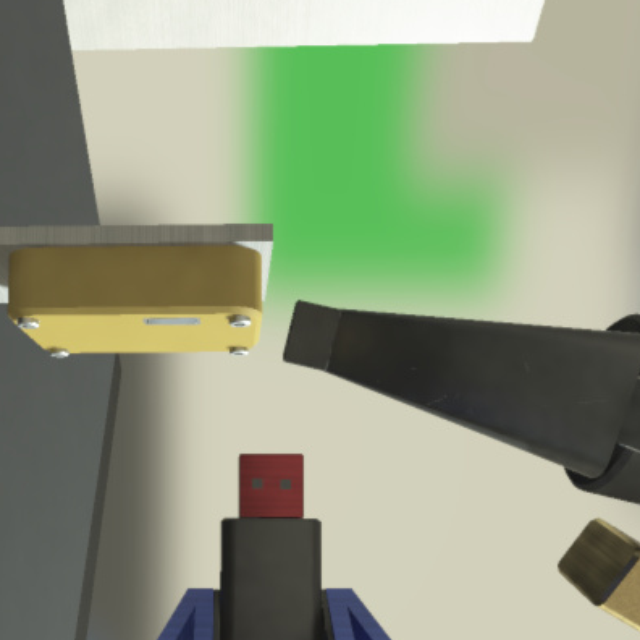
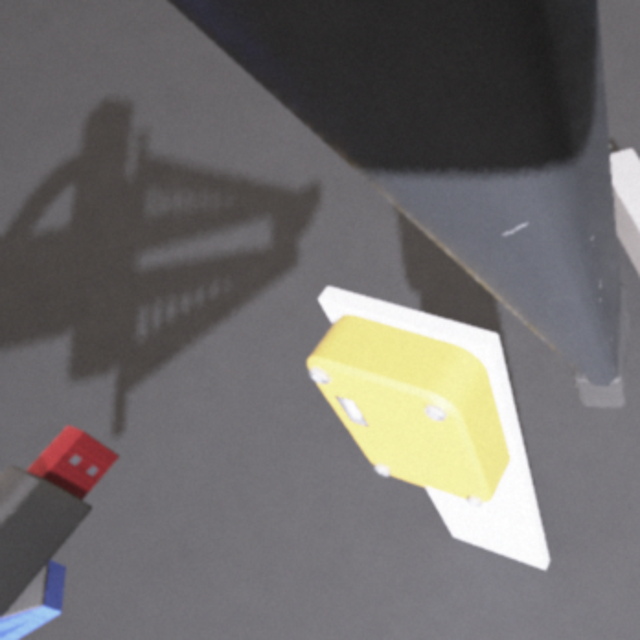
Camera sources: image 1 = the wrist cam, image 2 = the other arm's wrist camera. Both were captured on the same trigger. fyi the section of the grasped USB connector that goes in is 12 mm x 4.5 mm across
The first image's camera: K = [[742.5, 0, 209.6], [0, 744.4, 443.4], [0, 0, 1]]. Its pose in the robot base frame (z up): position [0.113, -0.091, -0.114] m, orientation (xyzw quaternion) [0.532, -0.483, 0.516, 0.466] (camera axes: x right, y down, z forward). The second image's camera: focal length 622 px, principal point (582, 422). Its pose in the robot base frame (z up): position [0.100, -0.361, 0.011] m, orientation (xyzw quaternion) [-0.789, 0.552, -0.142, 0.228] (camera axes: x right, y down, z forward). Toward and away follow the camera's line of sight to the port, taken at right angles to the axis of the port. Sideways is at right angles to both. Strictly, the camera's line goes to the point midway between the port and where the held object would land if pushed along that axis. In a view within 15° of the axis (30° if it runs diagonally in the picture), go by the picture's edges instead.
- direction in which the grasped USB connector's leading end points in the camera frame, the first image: [0.01, -0.99, 0.11]
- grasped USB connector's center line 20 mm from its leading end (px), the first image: (270, 561)
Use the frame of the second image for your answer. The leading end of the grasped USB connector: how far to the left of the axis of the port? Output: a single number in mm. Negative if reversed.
42
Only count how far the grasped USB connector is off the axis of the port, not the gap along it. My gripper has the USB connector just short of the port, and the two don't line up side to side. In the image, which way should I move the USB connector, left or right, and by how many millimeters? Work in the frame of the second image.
Right, 42 mm
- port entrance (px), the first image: (172, 321)
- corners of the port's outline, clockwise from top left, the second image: (336, 396), (352, 401), (367, 426), (352, 421)
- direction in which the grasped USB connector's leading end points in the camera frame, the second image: [0.36, -0.81, 0.46]
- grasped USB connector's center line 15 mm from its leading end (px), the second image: (43, 498)
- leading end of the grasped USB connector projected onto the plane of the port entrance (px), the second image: (197, 324)
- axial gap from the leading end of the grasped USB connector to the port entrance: 36 mm
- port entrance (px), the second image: (352, 411)
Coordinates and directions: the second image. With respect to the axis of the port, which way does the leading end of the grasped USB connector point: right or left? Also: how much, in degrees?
0.3° right
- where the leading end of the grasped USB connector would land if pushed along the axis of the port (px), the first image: (269, 271)
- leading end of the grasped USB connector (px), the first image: (270, 454)
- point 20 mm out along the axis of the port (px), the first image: (171, 402)
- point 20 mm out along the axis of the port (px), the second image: (311, 474)
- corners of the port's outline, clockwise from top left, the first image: (145, 318), (196, 318), (197, 323), (148, 324)
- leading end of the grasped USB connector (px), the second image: (95, 440)
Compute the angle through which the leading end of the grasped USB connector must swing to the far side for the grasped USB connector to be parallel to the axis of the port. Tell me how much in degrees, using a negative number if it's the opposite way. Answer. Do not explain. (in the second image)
1.0
